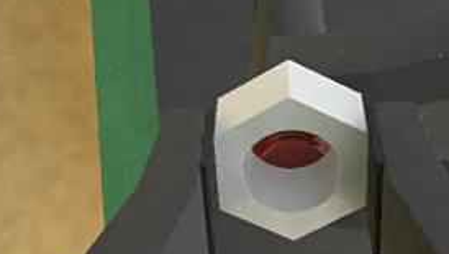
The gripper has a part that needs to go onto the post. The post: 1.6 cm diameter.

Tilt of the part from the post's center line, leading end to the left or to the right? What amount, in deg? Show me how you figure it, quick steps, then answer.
Leading end at (290, 130)
10 mm back along its center line: (291, 160)
If it were straight, that would be at (291, 160)
The difference has a component of 0.0 px to the left
At about 5.74 px/mm, that's 0.0 / 5.74 = 0.0 mm
Its back end leans asin(0.0 / 10) = 0° that way
=> 0°
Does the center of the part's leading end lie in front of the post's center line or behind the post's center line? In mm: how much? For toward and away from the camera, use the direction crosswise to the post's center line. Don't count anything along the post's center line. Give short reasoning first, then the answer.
Leading end at (290, 130), post at (293, 178)
Gap along the axis ≈ 0.2 mm
Pushed straight on, it lands at (290, 130)
Its miss has a component of 48.0 px toward the viewer
Scale that way ≈ 4.45 px/mm
Offset = 48.0 / 4.45 = 10.8 mm
=> 10.8 mm in front
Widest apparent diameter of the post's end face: 75 px
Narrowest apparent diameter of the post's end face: 62 px
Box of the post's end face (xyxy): [255, 146, 331, 208]
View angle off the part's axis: 32°
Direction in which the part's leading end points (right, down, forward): [0.01, -0.51, 0.86]
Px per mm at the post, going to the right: 5.2
